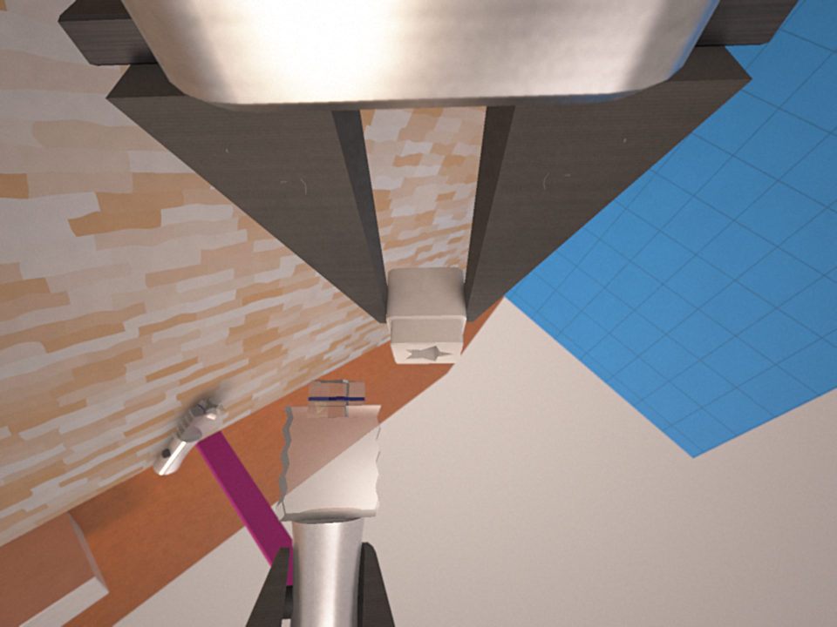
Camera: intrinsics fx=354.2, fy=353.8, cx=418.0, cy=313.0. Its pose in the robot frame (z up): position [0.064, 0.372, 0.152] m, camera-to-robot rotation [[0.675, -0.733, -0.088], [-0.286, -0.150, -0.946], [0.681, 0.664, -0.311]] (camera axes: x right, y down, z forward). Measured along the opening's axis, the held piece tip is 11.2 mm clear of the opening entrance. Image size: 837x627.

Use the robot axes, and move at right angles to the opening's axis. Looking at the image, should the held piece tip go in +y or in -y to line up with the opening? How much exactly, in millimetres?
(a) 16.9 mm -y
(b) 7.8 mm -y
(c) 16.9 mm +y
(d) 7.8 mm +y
a
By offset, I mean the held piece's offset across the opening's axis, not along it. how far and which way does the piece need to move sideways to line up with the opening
27.5 mm right
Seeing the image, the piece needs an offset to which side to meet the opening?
The right
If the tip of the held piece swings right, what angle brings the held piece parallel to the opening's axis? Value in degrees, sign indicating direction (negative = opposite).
+1
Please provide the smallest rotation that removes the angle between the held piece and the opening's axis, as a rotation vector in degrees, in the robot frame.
[-6, 2, -6]
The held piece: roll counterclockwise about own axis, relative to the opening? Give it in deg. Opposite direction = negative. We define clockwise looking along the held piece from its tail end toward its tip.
-9
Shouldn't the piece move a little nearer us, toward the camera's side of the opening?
No
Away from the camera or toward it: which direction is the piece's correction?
Away from the camera.
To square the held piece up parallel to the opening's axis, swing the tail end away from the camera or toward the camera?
Toward
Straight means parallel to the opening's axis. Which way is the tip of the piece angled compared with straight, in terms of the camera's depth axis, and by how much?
Toward the camera, 8°
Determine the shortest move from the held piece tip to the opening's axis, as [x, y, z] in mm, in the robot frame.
[14.2, -16.9, 17.9]
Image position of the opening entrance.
[426, 354]
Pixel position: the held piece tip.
[336, 381]
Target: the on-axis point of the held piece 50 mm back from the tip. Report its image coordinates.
[326, 583]
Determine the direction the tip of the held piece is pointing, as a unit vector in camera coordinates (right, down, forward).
[-0.01, -0.96, 0.27]
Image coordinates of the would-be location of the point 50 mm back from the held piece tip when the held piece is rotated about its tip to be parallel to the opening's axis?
[316, 595]
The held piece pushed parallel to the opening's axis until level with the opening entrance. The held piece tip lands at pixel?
[339, 344]
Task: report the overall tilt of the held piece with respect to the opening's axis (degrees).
8°
